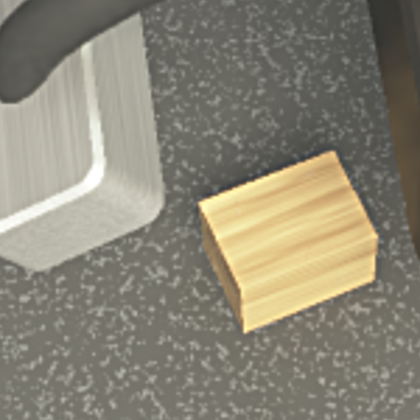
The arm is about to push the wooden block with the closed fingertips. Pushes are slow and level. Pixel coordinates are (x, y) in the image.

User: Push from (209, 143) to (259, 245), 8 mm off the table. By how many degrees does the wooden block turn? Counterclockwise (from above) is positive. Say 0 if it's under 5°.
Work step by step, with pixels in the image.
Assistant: In the image, it goes mostly down.
The center of mass is at (288, 242). Projected to the push's height, it's at (288, 250).
The push's line passes left of the center of mass.
Pushing down, left of the center of mass, turns it counterclockwise.
Answer: 35
